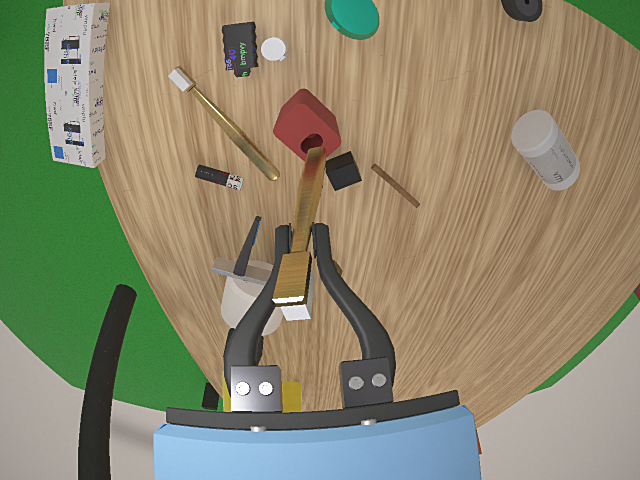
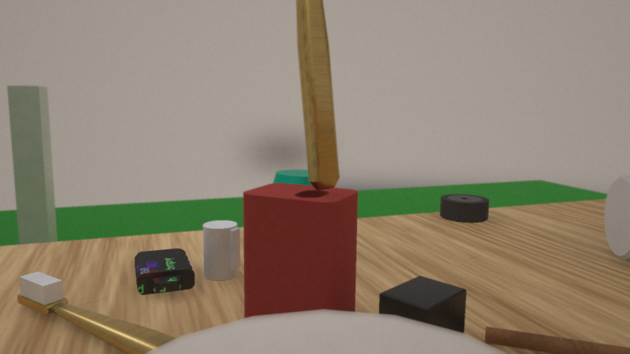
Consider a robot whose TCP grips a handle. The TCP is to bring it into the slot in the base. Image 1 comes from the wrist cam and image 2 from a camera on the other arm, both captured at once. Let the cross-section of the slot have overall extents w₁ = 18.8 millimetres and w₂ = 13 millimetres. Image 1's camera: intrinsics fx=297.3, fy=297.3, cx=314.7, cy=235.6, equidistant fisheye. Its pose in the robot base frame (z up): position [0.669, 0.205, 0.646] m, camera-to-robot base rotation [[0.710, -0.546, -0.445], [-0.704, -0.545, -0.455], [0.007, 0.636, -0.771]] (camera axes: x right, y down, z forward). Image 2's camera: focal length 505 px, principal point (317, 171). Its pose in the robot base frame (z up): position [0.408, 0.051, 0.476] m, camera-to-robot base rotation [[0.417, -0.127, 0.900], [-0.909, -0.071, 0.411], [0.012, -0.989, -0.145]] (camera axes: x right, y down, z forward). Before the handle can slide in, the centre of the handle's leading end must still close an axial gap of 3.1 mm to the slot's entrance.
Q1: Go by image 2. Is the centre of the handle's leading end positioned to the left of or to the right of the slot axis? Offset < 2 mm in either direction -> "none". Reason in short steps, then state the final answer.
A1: Leading end at (325, 188), slot at (312, 193)
Gap along the axis ≈ 3.1 mm
Pushed straight in, it lands at (324, 195)
Its miss has a component of 12.6 px right
Scale that way ≈ 2.25 px/mm
Offset = 12.6 / 2.25 = 5.6 mm
Answer: Right

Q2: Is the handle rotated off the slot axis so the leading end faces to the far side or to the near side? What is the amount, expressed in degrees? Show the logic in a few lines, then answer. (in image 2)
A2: If it were straight, the handle would be seen about 80° from end-on
It's seen about 82° from end-on
Its back end leans 82 - 80 = 2° to the far side, so its leading end points to the near side
Answer: 2° to the near side

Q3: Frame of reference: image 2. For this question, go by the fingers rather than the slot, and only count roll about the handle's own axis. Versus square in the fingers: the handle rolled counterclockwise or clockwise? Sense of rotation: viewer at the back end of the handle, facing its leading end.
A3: Counterclockwise

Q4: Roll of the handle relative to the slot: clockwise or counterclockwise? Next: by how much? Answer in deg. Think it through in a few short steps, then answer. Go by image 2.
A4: Across its leading end, its midline runs from (316, 189) to (333, 187)
Matched to the slot, that would run from (321, 190) to (328, 186)
So it's rolled about 32° clockwise
Answer: 32° clockwise

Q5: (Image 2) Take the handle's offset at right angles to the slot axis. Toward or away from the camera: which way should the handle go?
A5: Away from the camera
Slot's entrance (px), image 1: (311, 143)
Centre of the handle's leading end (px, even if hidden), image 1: (317, 151)
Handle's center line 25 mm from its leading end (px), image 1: (314, 162)
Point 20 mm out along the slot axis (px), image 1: (311, 154)
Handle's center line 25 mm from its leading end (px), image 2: (320, 131)
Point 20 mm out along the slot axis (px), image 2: (312, 149)
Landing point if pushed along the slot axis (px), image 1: (317, 149)
